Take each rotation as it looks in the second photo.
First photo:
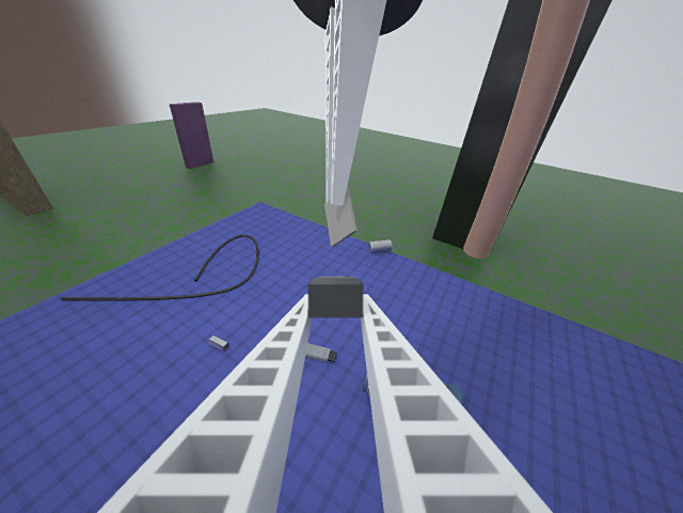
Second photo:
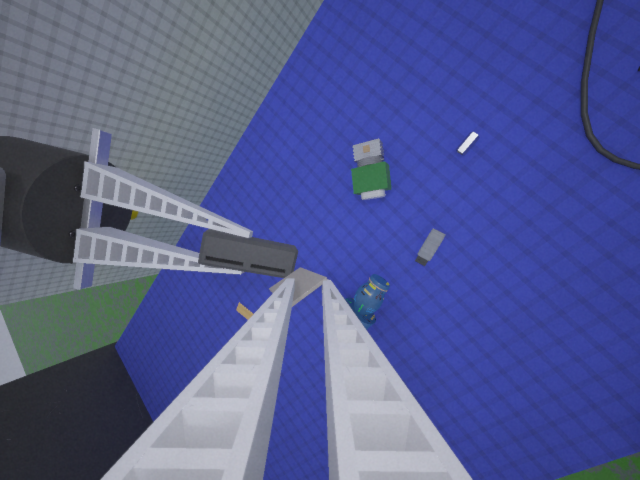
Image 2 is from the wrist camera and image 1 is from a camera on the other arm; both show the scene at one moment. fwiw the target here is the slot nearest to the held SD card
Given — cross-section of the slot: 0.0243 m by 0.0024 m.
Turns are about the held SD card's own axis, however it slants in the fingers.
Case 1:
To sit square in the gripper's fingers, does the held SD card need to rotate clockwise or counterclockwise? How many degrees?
Clockwise, 29 degrees
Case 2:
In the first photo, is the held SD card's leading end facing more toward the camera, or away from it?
Toward
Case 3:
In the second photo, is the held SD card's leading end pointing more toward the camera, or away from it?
Away
